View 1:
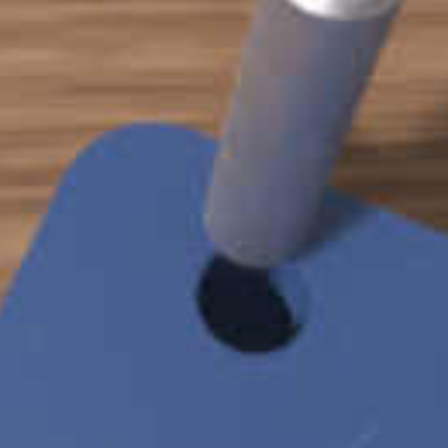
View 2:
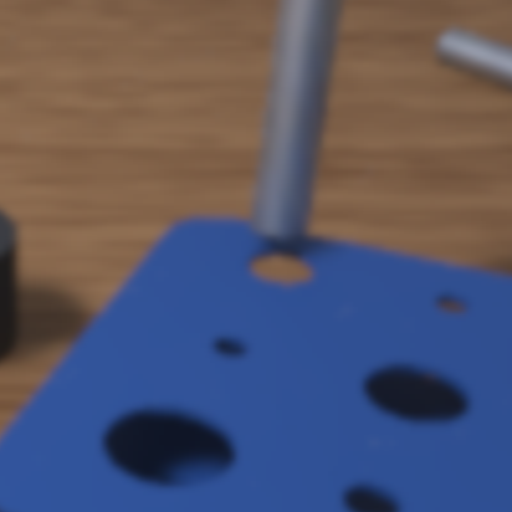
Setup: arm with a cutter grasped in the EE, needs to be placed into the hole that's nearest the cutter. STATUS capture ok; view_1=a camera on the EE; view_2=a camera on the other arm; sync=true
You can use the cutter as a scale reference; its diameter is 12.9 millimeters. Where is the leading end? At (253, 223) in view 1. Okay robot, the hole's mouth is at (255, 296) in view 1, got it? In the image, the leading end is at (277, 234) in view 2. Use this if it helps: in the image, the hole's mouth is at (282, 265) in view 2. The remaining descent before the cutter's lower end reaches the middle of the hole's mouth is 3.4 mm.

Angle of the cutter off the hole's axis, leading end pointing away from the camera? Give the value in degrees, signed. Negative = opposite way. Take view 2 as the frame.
-11
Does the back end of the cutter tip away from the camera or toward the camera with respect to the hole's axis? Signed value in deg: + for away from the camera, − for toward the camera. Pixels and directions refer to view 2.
11
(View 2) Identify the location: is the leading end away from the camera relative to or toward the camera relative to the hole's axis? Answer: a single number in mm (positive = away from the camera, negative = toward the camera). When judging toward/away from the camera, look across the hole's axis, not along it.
8.1
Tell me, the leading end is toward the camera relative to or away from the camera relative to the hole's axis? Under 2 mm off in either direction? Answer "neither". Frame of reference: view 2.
away
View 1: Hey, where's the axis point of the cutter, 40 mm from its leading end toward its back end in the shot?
(311, 47)
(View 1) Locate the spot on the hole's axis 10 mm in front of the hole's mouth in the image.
(264, 278)
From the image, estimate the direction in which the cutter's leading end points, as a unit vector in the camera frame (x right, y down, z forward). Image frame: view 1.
[-0.05, 0.51, 0.86]
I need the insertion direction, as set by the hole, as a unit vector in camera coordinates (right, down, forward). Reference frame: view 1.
[0.00, 0.35, 0.94]
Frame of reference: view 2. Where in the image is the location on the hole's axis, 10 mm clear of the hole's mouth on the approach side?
(287, 225)
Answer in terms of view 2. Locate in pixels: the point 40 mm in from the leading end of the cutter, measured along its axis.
(304, 53)
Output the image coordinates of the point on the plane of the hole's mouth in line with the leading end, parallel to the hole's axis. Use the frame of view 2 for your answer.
(275, 247)
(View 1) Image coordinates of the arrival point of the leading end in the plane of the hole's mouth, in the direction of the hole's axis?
(251, 231)
